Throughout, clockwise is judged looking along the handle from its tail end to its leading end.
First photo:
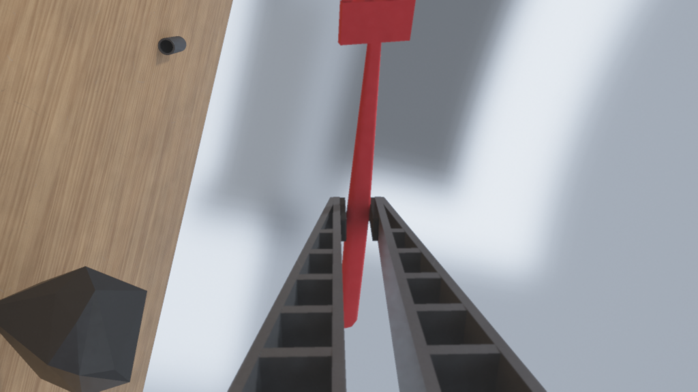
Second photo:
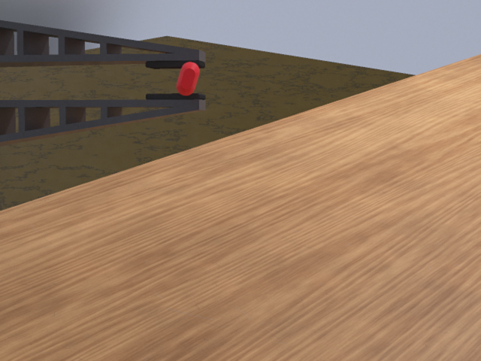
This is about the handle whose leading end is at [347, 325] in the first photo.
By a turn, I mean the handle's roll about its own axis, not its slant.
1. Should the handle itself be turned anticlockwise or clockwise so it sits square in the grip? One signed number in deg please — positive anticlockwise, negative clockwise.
-17
